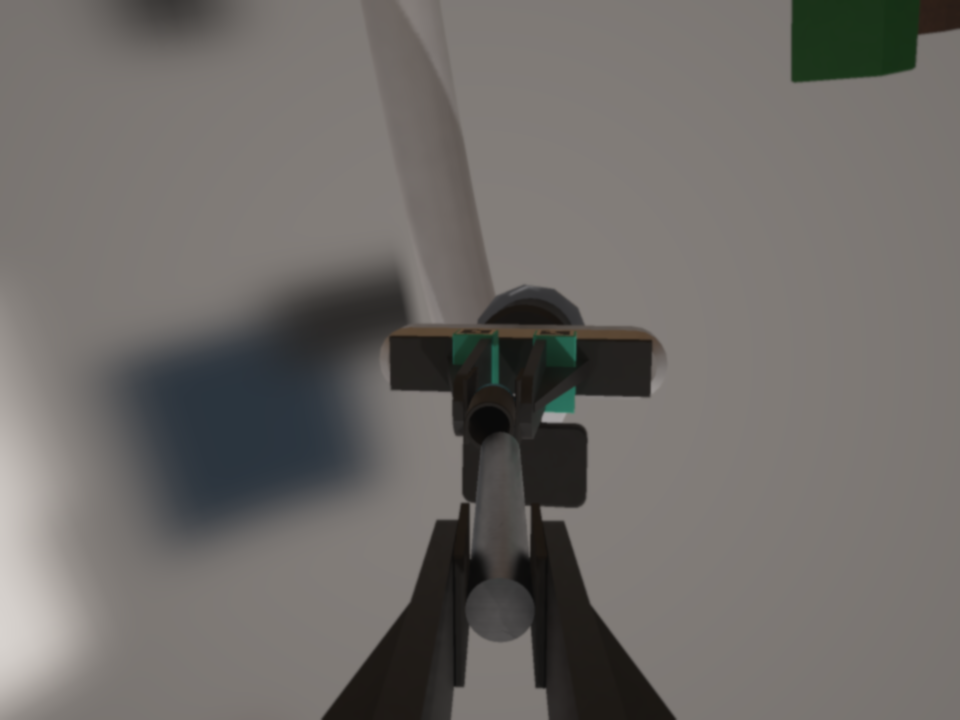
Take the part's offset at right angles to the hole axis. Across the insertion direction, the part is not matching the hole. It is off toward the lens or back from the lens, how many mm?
Back from the lens, 3 mm.
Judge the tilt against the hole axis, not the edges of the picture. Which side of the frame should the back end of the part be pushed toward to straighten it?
Left
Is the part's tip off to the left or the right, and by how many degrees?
The left, 2°
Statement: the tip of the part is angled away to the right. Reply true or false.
false
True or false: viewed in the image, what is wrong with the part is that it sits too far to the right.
True
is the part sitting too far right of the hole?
yes
